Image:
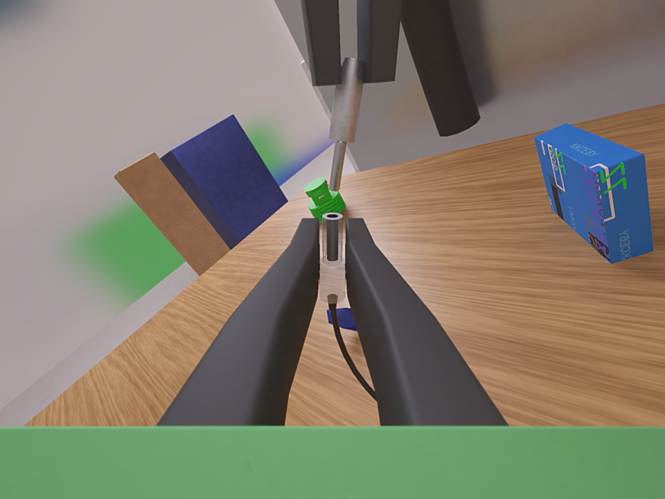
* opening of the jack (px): (332, 216)
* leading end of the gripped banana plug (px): (333, 190)
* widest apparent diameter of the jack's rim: 12 px
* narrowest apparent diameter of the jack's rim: 4 px
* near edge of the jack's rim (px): (332, 218)
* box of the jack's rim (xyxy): [326, 214, 338, 218]
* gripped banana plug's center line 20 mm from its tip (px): (342, 134)
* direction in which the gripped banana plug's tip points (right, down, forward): [-0.14, 0.90, 0.41]
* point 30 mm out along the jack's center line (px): (332, 132)
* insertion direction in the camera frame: [0.00, 0.90, 0.43]
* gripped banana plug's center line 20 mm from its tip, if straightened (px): (334, 133)
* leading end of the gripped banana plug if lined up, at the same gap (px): (332, 191)
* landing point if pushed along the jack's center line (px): (333, 214)
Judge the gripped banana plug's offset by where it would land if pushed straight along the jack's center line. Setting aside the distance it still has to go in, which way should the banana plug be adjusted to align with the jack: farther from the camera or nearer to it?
Nearer
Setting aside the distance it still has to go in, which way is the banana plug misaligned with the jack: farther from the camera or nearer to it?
Farther
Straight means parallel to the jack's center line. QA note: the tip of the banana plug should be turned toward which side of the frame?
Right
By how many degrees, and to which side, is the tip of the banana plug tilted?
8° to the left
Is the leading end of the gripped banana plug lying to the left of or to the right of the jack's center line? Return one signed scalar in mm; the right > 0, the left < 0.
1
